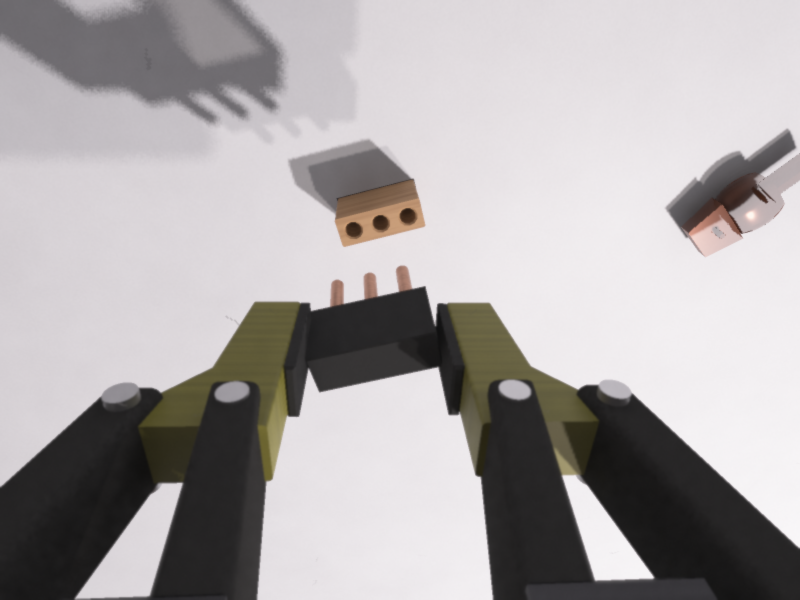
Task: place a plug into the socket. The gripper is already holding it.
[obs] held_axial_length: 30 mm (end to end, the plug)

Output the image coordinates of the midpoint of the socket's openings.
(380, 223)
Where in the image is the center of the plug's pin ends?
(369, 278)
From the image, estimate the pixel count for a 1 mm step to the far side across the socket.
3.3
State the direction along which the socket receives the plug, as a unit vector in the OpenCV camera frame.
[-0.07, -0.49, 0.87]
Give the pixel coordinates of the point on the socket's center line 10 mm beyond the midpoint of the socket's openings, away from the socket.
(381, 236)
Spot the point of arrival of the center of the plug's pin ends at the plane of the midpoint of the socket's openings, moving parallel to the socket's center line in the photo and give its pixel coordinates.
(368, 236)
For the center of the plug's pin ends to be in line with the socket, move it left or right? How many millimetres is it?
right, 3.5 mm
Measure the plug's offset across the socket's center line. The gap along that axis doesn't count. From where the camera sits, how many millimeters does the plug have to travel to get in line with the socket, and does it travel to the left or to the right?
3.5 mm, to the right
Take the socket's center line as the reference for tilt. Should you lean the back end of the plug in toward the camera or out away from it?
toward
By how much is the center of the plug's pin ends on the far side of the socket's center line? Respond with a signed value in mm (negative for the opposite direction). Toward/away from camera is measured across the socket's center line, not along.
3.9
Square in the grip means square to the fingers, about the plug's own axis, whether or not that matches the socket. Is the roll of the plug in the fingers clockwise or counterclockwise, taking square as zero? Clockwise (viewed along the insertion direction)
counterclockwise
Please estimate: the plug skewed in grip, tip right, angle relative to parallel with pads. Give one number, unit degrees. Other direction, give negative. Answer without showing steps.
-2.3
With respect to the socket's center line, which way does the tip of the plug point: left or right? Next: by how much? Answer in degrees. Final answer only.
left, 1.5 degrees
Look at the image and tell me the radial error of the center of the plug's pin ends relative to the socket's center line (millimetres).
5.2 mm
